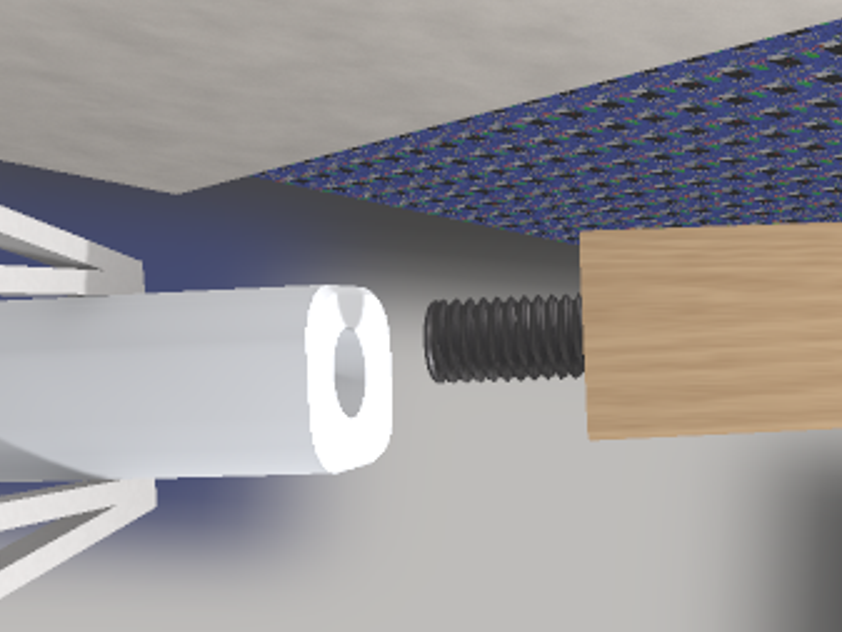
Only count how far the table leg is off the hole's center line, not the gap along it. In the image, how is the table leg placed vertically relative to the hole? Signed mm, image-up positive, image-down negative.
+3 mm
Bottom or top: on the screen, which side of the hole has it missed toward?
top
